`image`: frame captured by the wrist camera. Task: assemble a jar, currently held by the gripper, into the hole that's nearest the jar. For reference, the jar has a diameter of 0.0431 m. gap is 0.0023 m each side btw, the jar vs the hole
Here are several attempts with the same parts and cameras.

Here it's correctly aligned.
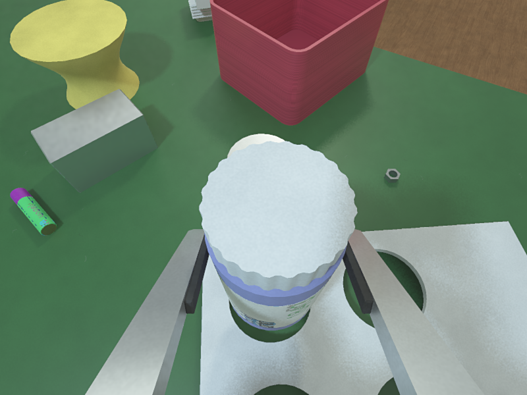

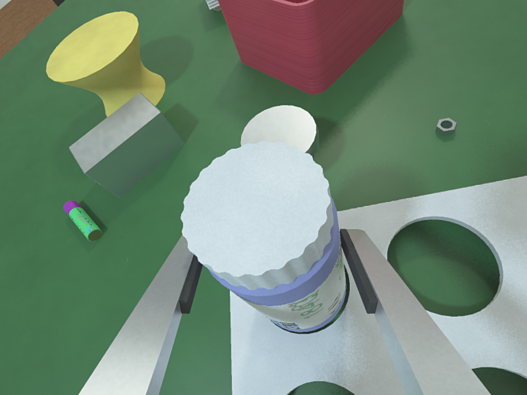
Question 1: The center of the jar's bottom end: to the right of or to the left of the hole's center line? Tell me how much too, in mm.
right, 0.6 mm
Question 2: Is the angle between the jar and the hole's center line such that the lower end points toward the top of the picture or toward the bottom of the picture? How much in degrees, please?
down, 2.3°
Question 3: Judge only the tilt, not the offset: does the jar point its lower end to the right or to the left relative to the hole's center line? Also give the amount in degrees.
left, 0.4°
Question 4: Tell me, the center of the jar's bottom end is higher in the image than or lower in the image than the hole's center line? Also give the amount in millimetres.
lower, 2.4 mm
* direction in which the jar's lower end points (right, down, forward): [0.26, 0.51, 0.82]

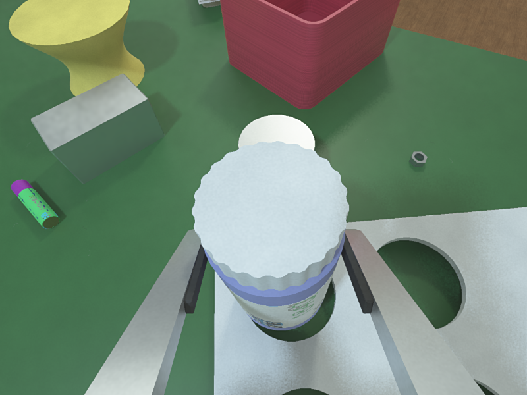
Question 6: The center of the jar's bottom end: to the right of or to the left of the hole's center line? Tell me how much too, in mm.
left, 4.6 mm
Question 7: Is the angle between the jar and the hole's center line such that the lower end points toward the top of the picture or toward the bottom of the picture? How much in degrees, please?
0.0°
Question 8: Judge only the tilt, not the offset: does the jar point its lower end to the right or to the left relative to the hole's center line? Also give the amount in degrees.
right, 2.9°
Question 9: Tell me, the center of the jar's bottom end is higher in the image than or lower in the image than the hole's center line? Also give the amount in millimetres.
higher, 1.2 mm
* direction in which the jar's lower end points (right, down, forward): [0.09, 0.51, 0.86]

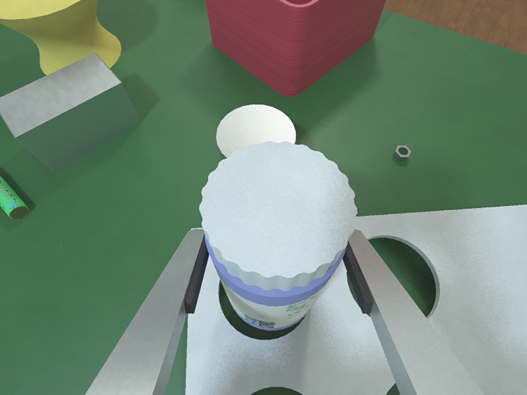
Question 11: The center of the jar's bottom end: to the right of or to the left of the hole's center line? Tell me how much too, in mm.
right, 3.1 mm
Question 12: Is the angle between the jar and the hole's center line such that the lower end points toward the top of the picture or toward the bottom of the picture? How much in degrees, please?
down, 3.8°
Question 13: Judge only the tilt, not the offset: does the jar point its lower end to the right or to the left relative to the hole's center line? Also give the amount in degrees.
right, 0.2°
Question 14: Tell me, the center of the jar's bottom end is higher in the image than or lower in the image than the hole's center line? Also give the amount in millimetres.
higher, 1.2 mm
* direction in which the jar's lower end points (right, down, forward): [0.00, 0.51, 0.86]

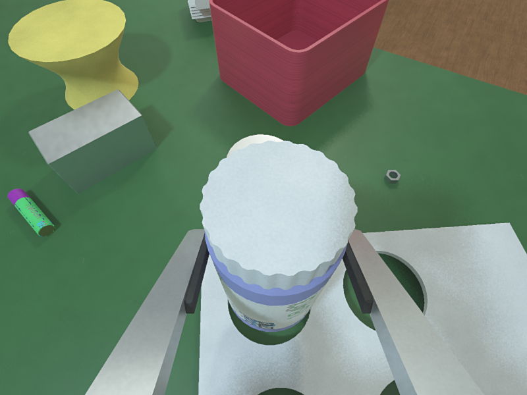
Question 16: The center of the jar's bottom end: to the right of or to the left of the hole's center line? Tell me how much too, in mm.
right, 0.1 mm
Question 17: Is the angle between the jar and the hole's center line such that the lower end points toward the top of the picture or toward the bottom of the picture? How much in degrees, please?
down, 0.6°
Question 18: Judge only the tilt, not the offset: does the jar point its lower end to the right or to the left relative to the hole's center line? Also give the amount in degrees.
left, 0.2°
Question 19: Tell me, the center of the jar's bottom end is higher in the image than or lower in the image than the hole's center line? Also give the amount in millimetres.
higher, 0.6 mm
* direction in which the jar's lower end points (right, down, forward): [0.00, 0.52, 0.85]

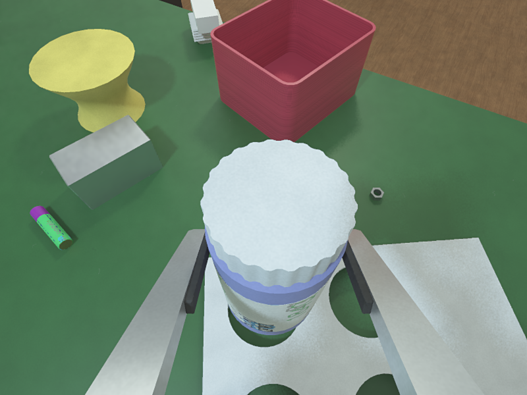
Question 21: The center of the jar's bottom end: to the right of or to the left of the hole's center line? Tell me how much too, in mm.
right, 2.8 mm
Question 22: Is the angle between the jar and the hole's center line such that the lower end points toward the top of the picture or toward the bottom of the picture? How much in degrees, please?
down, 2.4°
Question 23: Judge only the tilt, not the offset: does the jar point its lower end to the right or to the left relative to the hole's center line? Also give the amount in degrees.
left, 0.6°
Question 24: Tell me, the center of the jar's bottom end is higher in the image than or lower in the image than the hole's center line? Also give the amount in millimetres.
lower, 2.0 mm
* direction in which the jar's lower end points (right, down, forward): [-0.01, 0.55, 0.84]
